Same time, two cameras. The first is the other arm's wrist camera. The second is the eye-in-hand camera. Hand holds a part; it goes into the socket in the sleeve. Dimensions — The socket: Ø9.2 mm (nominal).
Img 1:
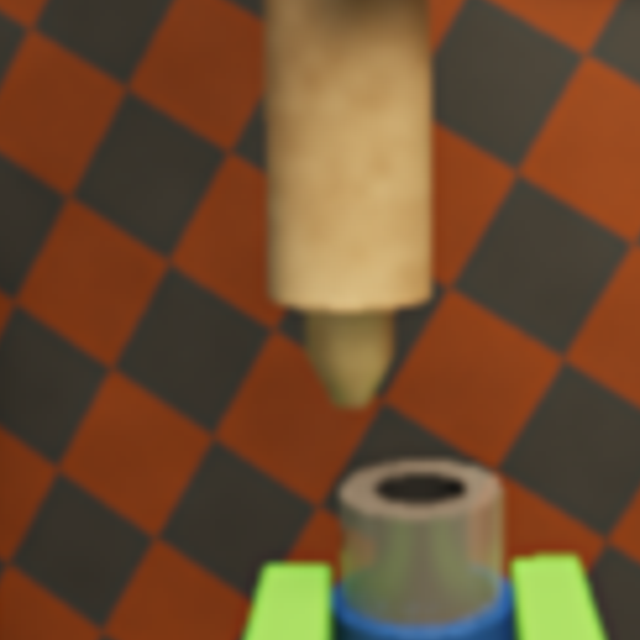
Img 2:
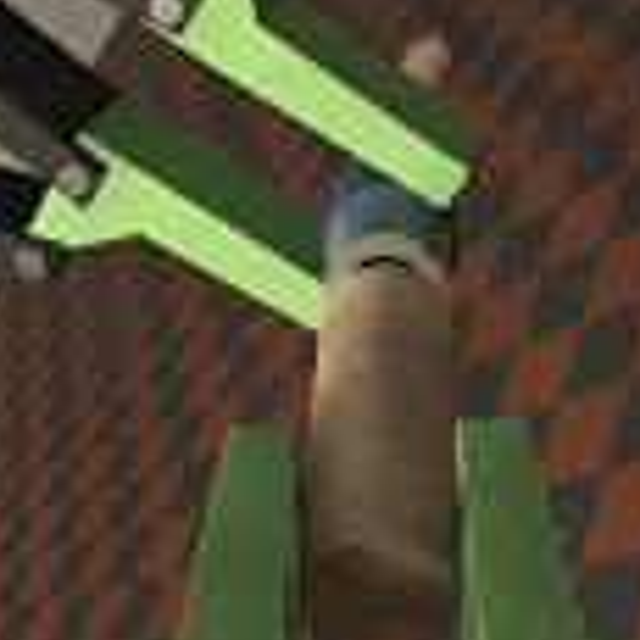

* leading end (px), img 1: (350, 402)
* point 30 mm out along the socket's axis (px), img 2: (366, 415)
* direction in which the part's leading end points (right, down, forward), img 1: [0.01, 0.99, 0.12]
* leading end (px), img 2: (387, 275)
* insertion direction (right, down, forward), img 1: [0.03, 0.98, 0.19]
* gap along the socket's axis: 10 mm
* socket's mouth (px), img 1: (420, 488)
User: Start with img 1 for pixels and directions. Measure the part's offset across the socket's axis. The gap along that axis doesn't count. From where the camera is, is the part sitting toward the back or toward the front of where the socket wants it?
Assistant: front
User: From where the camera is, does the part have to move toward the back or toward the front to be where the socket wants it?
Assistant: back
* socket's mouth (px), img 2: (385, 287)
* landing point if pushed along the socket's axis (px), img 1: (353, 499)
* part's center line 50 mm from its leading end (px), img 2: (379, 550)
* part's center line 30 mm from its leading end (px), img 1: (347, 79)
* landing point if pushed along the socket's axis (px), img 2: (392, 239)
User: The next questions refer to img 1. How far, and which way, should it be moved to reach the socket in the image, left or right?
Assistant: 6 mm right
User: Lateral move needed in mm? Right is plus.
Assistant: 6 mm
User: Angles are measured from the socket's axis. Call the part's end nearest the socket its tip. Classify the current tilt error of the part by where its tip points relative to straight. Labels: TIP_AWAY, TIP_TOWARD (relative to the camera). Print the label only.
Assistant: TIP_TOWARD
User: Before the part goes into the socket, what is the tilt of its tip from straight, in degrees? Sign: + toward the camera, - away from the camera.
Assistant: +4°
